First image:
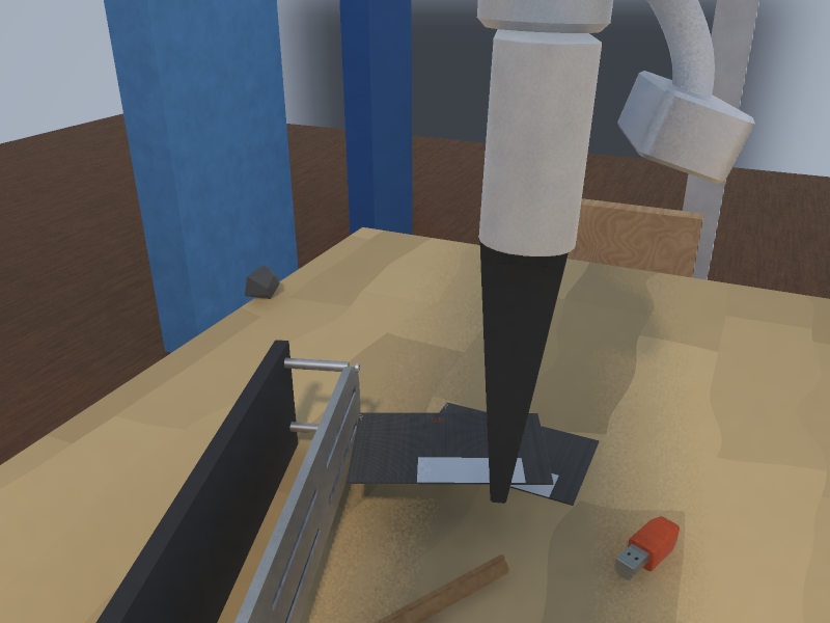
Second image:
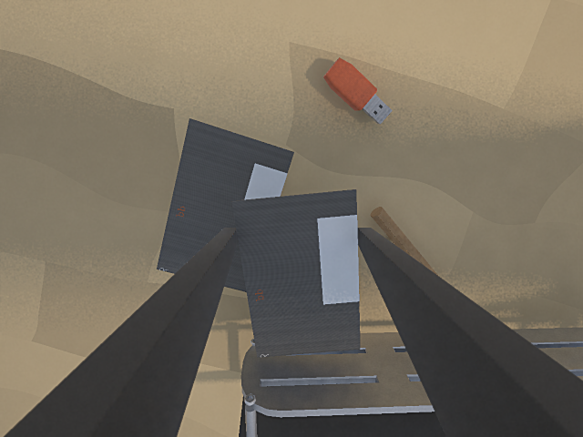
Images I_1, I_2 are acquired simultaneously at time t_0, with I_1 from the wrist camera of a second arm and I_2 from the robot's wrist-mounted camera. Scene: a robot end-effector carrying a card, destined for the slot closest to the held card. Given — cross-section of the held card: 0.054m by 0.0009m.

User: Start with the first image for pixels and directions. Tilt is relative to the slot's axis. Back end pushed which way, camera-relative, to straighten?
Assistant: Toward the camera.

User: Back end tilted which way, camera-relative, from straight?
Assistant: Away from the camera.

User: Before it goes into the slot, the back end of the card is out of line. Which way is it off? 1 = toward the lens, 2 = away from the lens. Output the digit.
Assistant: 2

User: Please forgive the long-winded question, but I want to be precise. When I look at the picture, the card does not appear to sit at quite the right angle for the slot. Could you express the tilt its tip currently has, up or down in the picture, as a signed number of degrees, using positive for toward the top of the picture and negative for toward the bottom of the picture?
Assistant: -4.1°

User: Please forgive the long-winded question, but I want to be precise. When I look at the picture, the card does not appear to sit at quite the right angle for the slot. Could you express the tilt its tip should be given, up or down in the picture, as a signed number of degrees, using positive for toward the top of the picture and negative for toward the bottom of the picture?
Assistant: +4.1°

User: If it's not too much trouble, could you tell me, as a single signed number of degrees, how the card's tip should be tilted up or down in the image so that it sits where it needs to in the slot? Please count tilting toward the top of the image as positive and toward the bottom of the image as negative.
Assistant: +4.1°

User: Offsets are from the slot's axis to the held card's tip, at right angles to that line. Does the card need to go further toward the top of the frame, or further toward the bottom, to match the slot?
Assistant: Further toward the bottom

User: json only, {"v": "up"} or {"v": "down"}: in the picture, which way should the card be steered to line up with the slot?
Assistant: {"v": "down"}

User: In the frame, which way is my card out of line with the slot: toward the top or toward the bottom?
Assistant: top
